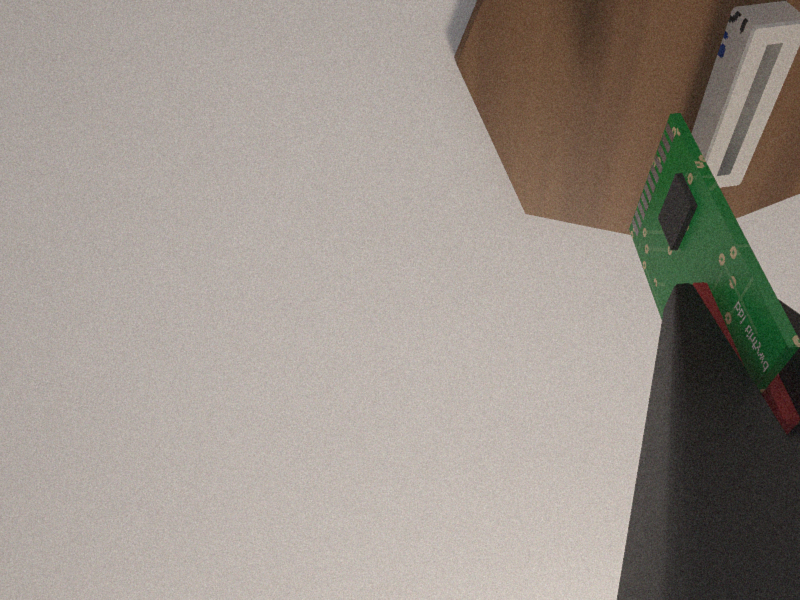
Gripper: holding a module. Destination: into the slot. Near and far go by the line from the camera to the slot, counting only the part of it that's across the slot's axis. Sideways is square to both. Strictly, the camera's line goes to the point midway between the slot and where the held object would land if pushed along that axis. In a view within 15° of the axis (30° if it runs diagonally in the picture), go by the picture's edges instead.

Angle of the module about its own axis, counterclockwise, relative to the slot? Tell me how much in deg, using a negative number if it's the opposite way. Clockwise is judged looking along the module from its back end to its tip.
-2
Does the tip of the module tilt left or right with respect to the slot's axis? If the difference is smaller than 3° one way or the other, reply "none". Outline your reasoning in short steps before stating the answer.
Tip at (652, 175)
20 mm back along its center line: (689, 263)
If it were straight, that would be at (703, 258)
The difference has a component of 13.7 px left
At about 7.39 px/mm, that's 13.7 / 7.39 = 1.9 mm
Its back end leans asin(1.9 / 20) = 5° that way, so its tip points right
So: right
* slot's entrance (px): (746, 115)
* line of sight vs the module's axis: 45°
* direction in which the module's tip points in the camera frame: [-0.02, -0.77, 0.63]
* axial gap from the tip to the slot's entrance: 7.8 mm
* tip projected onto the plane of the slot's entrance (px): (635, 148)
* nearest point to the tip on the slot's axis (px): (769, 141)
